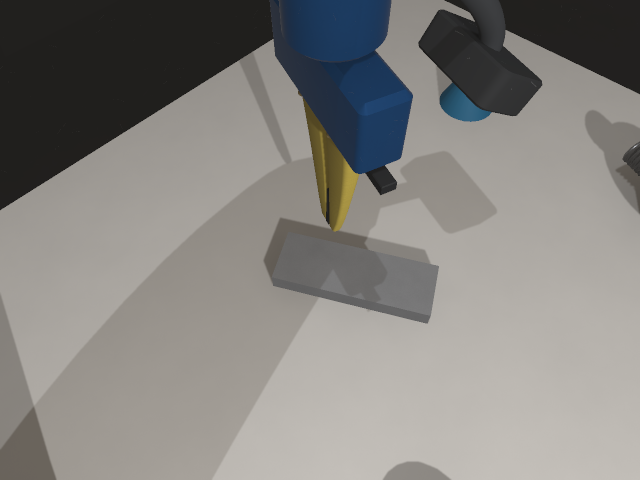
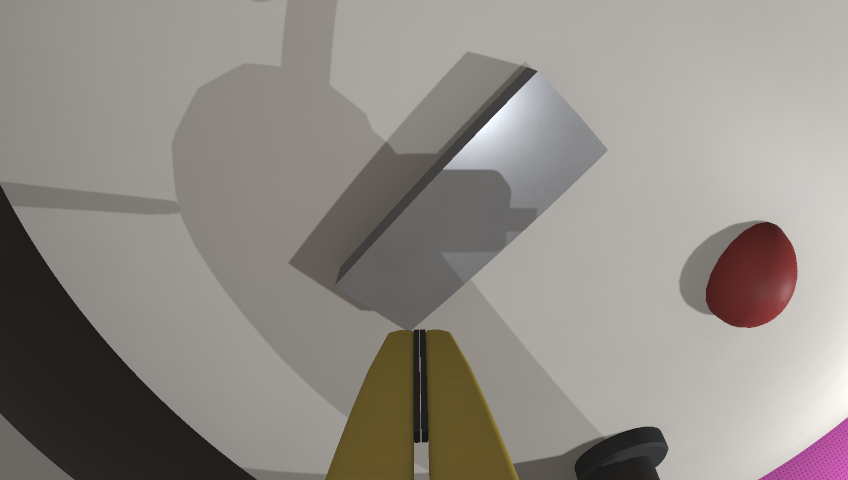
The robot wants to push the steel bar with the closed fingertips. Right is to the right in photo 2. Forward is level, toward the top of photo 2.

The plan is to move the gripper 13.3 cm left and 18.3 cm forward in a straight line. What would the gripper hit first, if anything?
Nothing
